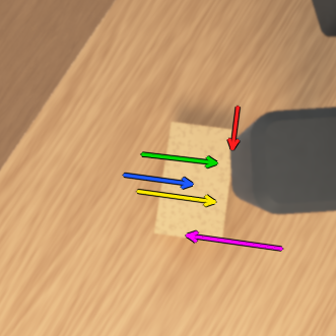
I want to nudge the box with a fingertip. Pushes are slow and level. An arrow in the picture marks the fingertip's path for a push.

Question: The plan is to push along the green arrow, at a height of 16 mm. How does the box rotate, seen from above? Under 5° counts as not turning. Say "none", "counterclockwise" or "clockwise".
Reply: clockwise
